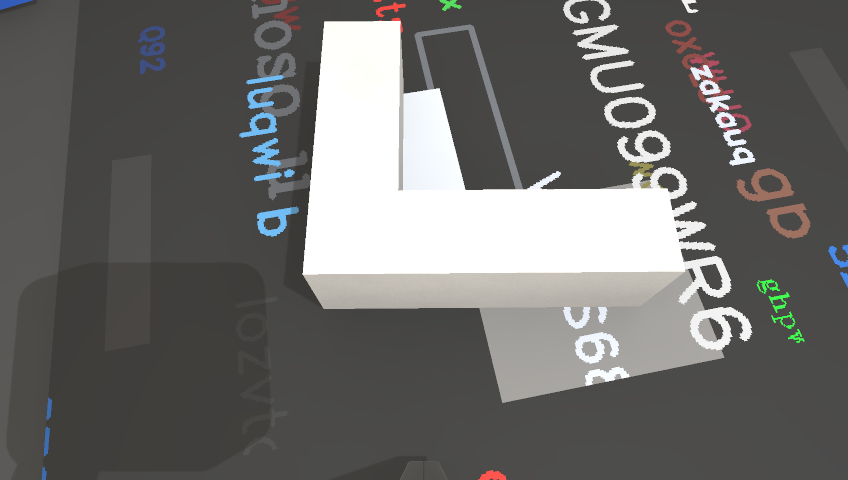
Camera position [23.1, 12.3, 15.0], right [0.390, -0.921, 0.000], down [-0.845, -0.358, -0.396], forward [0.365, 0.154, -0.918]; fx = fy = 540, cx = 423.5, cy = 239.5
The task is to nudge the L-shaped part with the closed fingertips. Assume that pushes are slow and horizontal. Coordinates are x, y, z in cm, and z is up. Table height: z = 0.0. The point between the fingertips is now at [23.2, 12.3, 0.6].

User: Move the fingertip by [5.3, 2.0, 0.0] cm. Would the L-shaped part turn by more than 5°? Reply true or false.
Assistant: false

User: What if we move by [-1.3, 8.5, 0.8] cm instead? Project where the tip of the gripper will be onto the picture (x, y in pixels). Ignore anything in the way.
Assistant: [89, 376]

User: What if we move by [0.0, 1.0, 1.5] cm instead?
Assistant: [382, 450]
